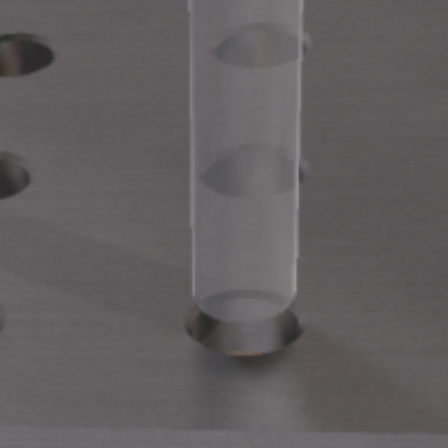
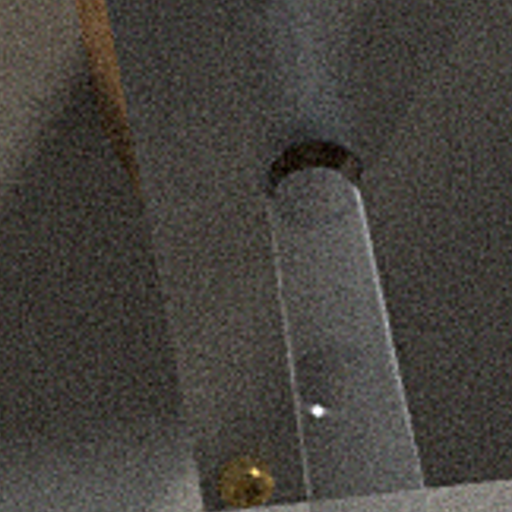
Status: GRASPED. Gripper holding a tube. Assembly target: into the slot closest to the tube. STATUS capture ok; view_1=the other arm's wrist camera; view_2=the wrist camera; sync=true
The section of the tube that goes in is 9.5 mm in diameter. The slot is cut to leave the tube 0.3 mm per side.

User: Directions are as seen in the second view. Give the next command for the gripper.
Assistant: It's lined up and straight, so slide it straight in.
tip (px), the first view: (243, 298)
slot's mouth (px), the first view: (245, 321)
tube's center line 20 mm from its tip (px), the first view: (244, 117)
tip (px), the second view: (314, 201)
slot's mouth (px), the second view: (312, 184)
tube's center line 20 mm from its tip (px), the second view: (338, 336)
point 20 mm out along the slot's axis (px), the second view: (335, 316)
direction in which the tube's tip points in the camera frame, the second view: [0.00, -0.56, 0.83]
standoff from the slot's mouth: 2.9 mm
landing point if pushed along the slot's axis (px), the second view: (311, 184)
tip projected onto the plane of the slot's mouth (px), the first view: (243, 322)
